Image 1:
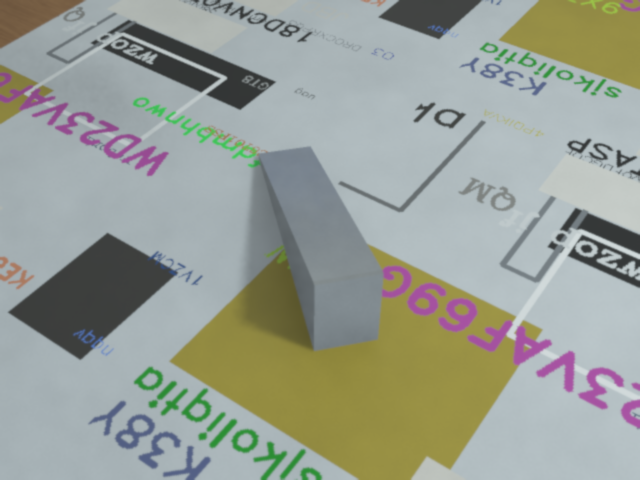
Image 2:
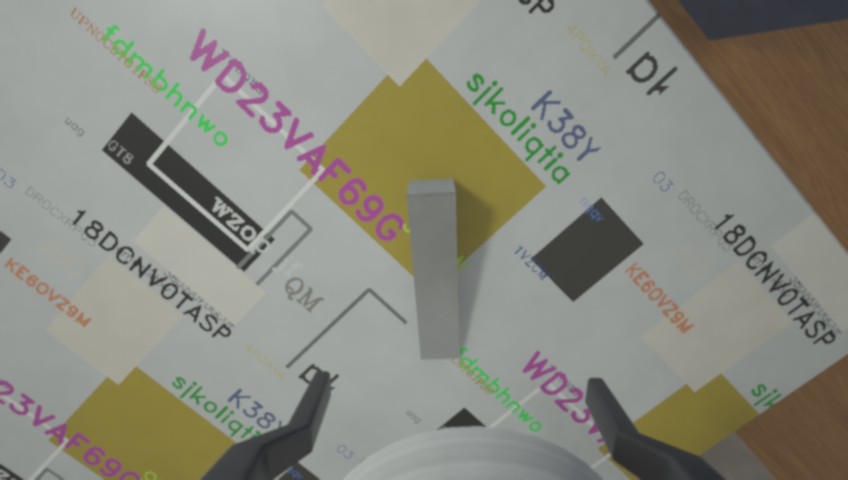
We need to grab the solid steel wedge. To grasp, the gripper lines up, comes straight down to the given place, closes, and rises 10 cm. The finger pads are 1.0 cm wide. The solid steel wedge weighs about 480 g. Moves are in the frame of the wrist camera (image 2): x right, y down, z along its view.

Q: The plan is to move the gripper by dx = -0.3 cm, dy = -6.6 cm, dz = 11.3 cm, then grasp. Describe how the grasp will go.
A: It's held firmly, and lifts cleanly.
